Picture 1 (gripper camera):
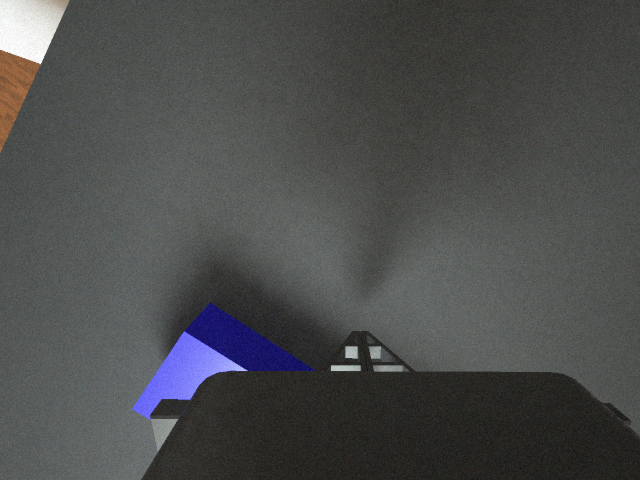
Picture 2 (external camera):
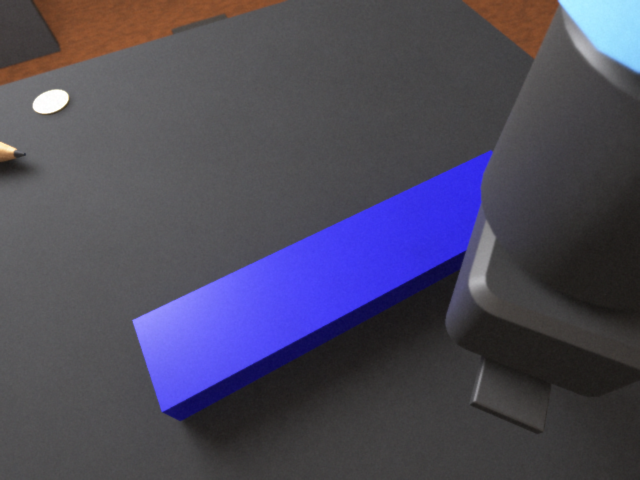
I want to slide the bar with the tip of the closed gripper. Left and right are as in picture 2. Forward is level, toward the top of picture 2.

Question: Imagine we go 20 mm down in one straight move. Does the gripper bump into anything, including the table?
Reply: Yes.
